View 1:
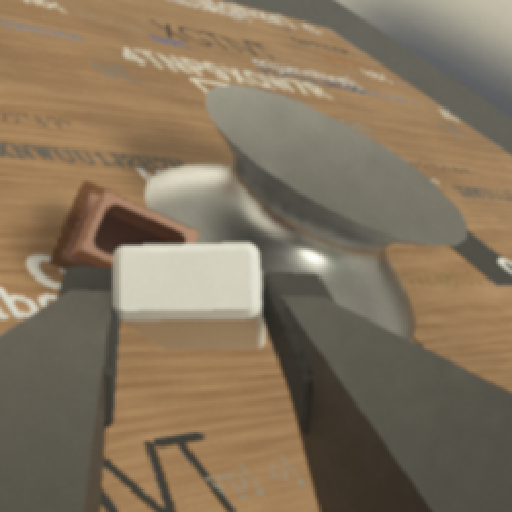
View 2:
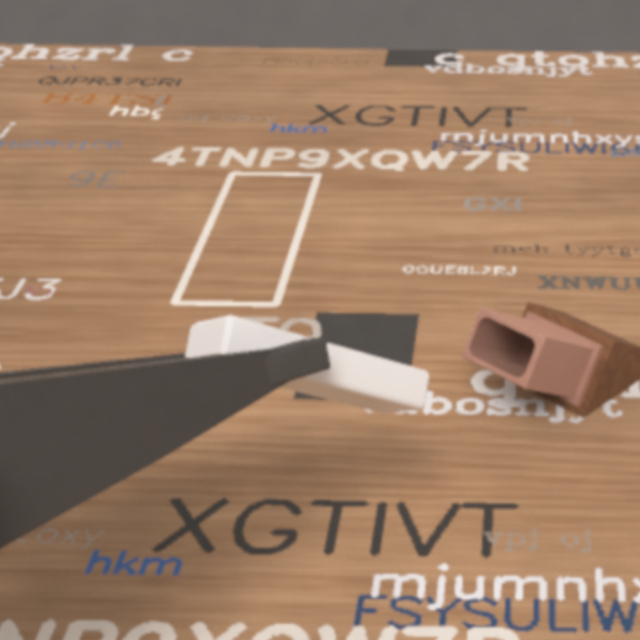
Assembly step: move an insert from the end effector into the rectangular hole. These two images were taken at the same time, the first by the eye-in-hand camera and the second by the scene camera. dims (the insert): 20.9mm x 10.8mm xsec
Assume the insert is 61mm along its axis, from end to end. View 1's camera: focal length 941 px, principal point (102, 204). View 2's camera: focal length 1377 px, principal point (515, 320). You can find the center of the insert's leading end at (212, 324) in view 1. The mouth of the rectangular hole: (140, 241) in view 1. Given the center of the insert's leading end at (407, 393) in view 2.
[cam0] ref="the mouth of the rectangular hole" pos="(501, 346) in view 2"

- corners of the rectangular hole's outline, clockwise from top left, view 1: (109, 200), (190, 236), (171, 282), (89, 246)
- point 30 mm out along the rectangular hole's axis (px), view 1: (160, 233)
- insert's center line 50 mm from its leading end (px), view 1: (191, 291)
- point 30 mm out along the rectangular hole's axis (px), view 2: (443, 333)
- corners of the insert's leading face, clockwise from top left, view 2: (389, 380), (429, 375), (424, 406), (385, 410)
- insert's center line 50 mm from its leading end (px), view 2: (246, 349)
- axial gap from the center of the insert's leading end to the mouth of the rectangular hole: 53.8 mm
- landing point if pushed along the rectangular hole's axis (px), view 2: (516, 410)
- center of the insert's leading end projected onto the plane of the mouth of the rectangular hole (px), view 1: (165, 317)

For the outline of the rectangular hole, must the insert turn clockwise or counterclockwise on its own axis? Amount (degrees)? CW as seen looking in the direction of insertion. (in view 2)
clockwise, 23°

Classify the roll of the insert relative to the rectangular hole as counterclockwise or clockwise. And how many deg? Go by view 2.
counterclockwise, 23°

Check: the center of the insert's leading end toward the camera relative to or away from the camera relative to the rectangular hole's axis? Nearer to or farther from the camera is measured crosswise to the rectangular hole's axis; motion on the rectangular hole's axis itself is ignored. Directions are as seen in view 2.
toward

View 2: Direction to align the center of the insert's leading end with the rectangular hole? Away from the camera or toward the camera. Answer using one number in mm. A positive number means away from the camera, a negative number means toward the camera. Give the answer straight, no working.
+9.9

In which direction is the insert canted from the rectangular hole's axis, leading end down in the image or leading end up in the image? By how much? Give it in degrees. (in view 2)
down, 4°

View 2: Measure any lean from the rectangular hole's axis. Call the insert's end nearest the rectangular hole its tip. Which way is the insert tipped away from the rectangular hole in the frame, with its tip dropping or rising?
dropping

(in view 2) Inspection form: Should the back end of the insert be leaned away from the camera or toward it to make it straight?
The back end should be leaned 18° toward the camera.

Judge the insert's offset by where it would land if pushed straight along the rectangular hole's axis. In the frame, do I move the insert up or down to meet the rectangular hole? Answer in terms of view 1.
up
